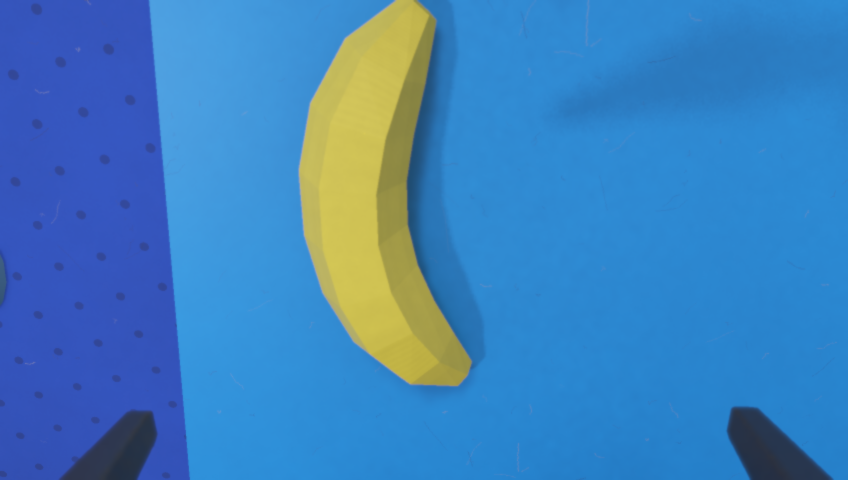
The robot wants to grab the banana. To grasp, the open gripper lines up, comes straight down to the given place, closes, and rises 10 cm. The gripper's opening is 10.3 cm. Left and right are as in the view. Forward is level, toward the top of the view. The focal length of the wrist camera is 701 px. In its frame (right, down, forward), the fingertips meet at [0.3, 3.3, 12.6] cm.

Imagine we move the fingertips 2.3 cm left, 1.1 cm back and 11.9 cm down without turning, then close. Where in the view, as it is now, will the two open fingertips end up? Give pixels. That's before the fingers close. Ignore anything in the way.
[220, 225] and [521, 221]

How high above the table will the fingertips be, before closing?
1.3 cm

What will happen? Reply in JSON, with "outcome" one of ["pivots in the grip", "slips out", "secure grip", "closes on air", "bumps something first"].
{"outcome": "secure grip"}

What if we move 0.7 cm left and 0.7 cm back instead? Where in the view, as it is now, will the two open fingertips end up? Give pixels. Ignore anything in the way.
[122, 452] and [682, 449]

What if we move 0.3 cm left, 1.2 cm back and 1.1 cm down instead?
[169, 435] and [680, 433]
